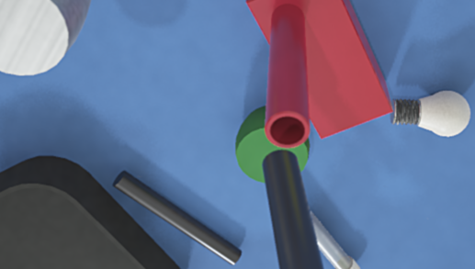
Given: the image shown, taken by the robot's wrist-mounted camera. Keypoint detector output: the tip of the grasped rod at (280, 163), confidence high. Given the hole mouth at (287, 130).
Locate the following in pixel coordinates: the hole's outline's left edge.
(269, 130)
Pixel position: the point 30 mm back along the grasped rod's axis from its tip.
(298, 253)
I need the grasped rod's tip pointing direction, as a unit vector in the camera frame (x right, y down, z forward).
[-0.21, -0.57, 0.79]
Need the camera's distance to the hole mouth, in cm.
17.2 cm
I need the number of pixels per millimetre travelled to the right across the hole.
3.6
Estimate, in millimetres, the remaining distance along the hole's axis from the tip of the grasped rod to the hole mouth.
17 mm
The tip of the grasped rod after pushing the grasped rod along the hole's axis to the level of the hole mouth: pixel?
(280, 125)
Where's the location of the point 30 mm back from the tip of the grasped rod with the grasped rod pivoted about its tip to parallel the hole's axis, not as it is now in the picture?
(278, 251)
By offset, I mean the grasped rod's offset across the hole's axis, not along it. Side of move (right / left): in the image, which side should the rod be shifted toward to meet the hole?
Right
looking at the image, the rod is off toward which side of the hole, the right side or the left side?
the left side
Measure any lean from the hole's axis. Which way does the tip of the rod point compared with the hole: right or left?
Left
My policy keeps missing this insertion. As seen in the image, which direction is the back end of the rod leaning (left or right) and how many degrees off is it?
Right, 8 degrees
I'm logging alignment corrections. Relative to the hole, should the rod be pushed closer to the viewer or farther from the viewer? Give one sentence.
It should be pushed farther from the viewer.
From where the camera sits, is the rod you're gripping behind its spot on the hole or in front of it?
In front
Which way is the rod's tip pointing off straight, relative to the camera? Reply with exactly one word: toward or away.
toward
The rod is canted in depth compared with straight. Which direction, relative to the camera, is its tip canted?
Toward the camera
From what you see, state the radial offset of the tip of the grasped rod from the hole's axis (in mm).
2 mm
